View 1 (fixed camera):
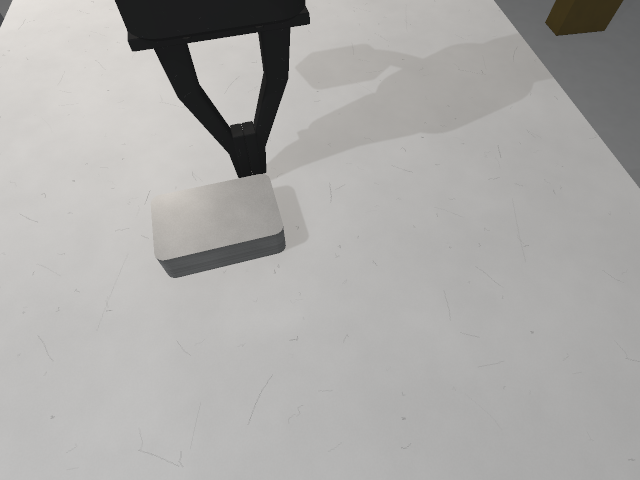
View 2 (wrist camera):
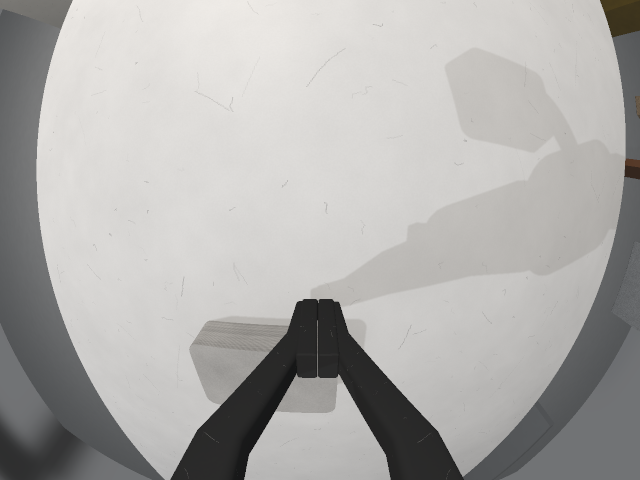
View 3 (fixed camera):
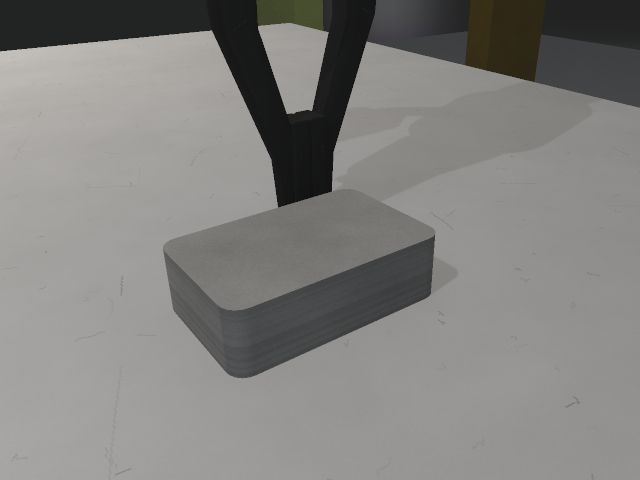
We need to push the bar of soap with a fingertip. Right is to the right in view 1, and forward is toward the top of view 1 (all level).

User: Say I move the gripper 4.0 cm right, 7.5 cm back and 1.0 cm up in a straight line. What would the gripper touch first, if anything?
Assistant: The bar of soap
